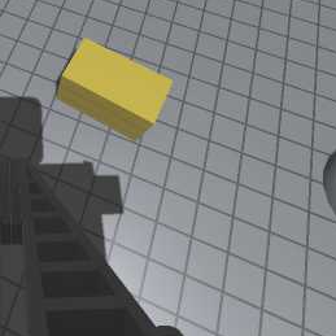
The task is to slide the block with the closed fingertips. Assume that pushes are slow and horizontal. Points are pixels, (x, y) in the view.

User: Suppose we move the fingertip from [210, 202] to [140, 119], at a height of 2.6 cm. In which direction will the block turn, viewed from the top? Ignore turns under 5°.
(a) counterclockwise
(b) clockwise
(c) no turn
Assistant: c
